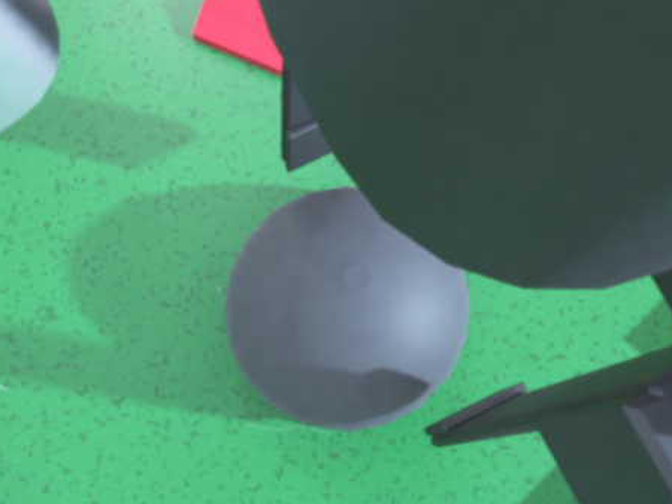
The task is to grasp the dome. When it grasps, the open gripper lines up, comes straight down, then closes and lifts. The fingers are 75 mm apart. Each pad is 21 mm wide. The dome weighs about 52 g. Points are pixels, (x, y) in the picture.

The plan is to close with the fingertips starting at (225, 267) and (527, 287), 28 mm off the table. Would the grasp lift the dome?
No
